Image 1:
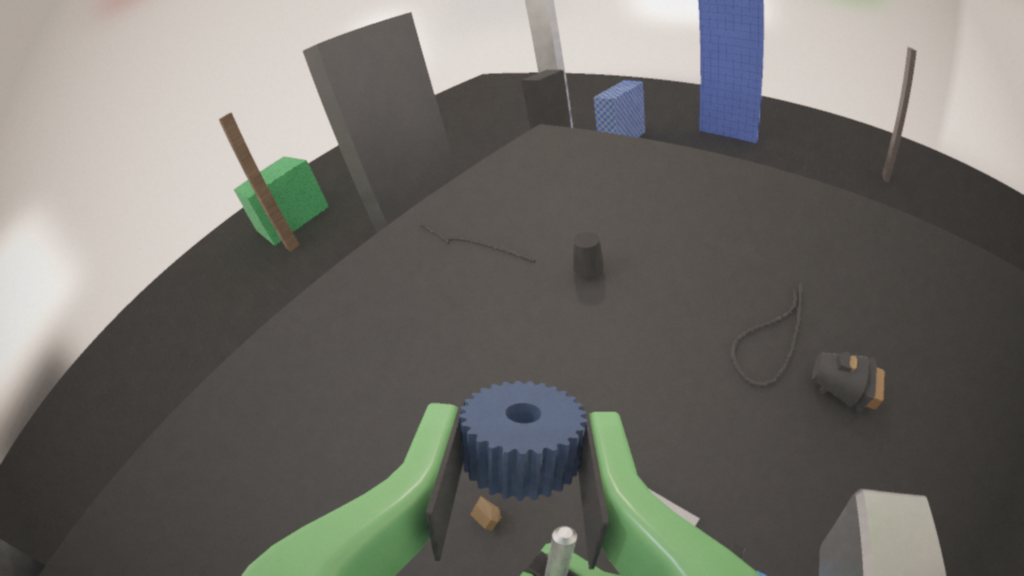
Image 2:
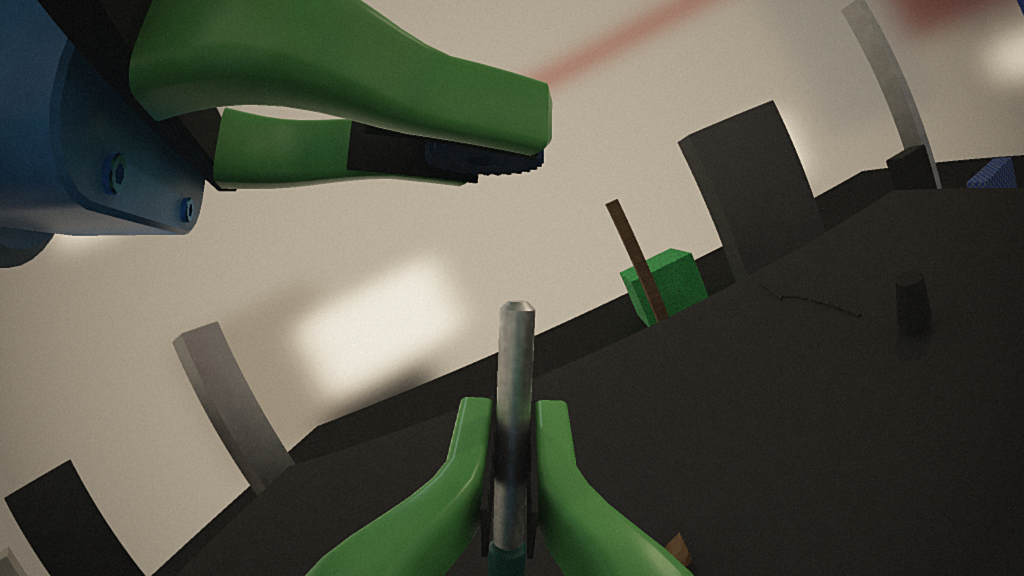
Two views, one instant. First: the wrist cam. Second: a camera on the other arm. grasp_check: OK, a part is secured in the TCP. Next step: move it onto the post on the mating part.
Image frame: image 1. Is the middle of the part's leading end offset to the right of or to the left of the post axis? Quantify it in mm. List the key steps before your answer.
Leading end at (520, 458), post at (565, 532)
Gap along the axis ≈ 24.6 mm
Pushed straight on, it lands at (515, 535)
Its miss has a component of 49.4 px to the left
Scale that way ≈ 4.44 px/mm
Offset = 49.4 / 4.44 = 11.1 mm
Final answer: left, 11.1 mm

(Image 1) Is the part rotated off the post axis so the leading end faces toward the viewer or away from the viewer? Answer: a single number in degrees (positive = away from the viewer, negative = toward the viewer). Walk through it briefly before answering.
If it were straight, the part would be seen about 48° from end-on
It's seen about 48° from end-on
Its rear end leans 48 - 48 = 0°
Final answer: 0

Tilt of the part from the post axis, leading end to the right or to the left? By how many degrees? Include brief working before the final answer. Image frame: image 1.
Leading end at (520, 458)
10 mm back along its center line: (523, 416)
If it were straight, that would be at (523, 416)
The difference has a component of 0.6 px to the left
At about 5.76 px/mm, that's 0.6 / 5.76 = 0.1 mm
Its rear end leans asin(0.1 / 10) = 1° that way, so its leading end points to the right
Final answer: right, 1 degree

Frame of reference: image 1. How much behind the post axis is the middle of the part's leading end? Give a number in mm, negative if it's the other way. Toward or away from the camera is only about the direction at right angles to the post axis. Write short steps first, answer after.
Image 1: leading end at (520, 458), post at (565, 532)
Image 2: leading end at (484, 161), post at (517, 301)
Let g be the gap along the axis, d the offset away from image 1's camera, and s the offset to the right in image 1
s ≈ -11.1 mm
In image 1 it looks 12.2 mm out along the axis: 0.62 g + 0.78 d + 0.07 s = 12.2
In image 2 it looks 25.3 mm out along the axis: 1.0 g + 0.04 d - 0.08 s = 25.3
Solving: g = 24.5 mm, d = -2.9 mm
Final answer: -2.9
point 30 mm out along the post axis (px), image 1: (584, 434)
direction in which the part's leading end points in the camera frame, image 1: [-0.03, 0.96, 0.29]
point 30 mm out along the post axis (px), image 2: (524, 117)
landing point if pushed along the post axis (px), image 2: (478, 295)

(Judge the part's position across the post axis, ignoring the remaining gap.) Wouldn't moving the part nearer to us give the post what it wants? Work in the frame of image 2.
Yes

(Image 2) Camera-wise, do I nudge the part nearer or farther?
nearer

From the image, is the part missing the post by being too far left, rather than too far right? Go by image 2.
Yes

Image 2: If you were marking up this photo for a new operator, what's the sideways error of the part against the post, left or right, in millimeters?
Left, 6.6 mm
